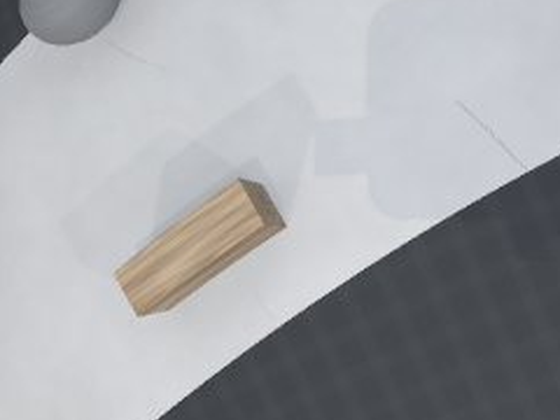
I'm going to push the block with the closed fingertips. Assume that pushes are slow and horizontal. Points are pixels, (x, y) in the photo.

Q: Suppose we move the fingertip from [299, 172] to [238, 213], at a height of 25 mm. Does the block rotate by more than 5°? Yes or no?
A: No
